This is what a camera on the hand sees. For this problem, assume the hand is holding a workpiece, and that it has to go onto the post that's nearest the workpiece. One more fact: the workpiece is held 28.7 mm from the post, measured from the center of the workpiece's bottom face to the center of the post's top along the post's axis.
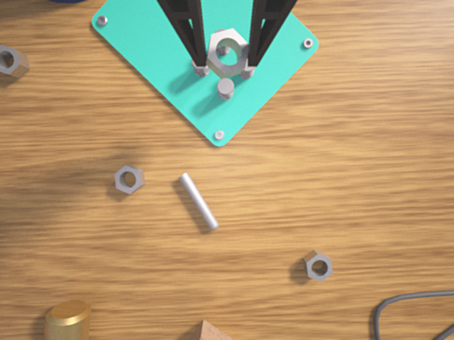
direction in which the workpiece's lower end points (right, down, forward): [-0.19, -0.09, 0.98]
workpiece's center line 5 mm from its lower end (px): [227, 53]
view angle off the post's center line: 16 degrees
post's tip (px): [225, 86]
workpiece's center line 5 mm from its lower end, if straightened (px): [224, 52]
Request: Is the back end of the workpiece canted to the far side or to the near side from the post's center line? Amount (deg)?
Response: near side, 3 degrees
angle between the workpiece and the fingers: 22 degrees
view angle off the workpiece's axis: 22 degrees
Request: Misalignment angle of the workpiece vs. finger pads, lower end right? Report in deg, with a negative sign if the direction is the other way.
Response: -11
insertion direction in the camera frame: [0.00, -0.05, 1.00]
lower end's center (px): [224, 58]
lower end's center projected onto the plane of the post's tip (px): [225, 82]
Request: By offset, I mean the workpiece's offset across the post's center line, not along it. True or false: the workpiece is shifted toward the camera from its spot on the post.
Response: False
